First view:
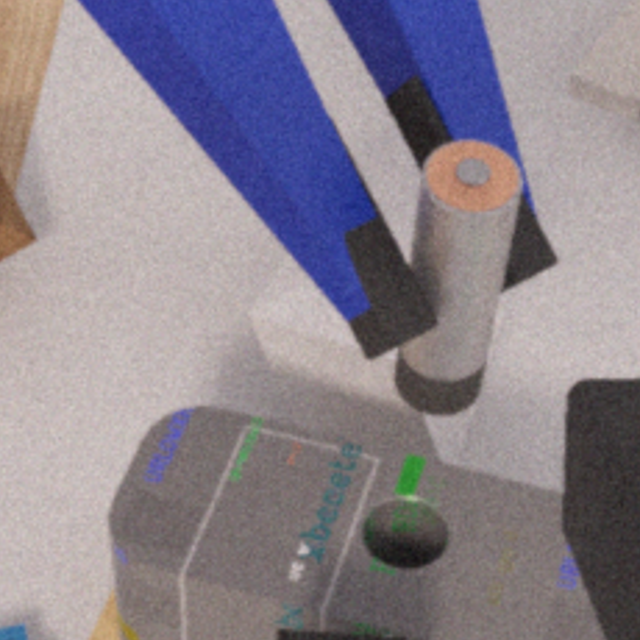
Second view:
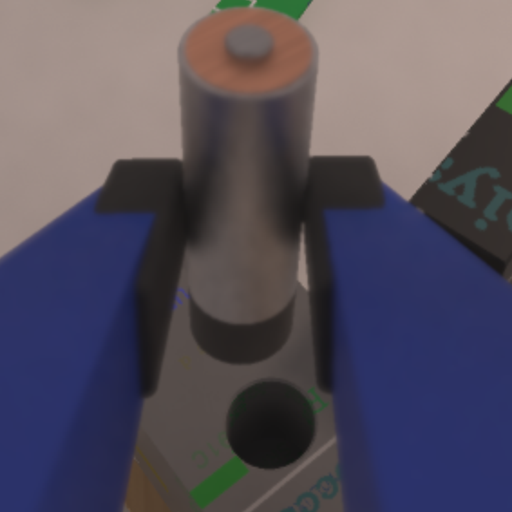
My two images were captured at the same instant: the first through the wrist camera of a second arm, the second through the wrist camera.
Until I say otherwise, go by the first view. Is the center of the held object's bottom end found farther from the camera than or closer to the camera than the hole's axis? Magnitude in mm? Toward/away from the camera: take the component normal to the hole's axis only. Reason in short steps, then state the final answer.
The first view: leading end at (437,381), hole at (405,531)
The second view: leading end at (241,320), hole at (270,422)
Let g be the gap along the axis, d the offset away from the first view's camera, and s the offset to the right in the first view
s ≈ 2.8 mm
In the first view it looks 24.6 mm out along the axis: 0.61 g + 0.8 d - 0.01 s = 24.6
In the second view it looks 13.7 mm out along the axis: 0.36 g - 0.68 d + 0.64 s = 13.7
Solving: g = 37.4 mm, d = 2.3 mm
Final answer: 2.3 mm farther

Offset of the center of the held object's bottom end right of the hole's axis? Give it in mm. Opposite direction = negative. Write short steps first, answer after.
Leading end at (437,381), hole at (405,531)
Gap along the axis ≈ 37.7 mm
Pushed straight in, it lands at (422,523)
Its miss has a component of 15.9 px right
Scale that way ≈ 5.68 px/mm
Offset = 15.9 / 5.68 = 2.8 mm
Final answer: 2.8

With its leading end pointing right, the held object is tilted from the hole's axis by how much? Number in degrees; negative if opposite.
-2

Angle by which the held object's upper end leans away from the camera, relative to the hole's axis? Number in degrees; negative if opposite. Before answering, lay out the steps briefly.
If it were straight, the held object would be seen about 42° from end-on
It's seen about 36° from end-on
Its upper end leans 42 - 36 = 6° closer to the camera, so its leading end points farther from the camera
Final answer: -6

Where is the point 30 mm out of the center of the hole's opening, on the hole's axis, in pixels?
(416,420)

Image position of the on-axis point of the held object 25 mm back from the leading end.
(453,285)

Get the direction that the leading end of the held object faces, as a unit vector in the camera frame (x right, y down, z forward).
[-0.06, 0.61, 0.79]

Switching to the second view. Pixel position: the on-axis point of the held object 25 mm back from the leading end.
(244,205)

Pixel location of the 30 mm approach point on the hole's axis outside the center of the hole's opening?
(268,345)

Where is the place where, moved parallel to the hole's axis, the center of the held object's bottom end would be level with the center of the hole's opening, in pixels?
(249,422)

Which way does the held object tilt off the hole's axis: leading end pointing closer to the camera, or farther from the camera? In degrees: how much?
6° closer

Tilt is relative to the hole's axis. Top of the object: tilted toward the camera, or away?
Away

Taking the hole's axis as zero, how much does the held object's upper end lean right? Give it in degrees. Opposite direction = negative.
3
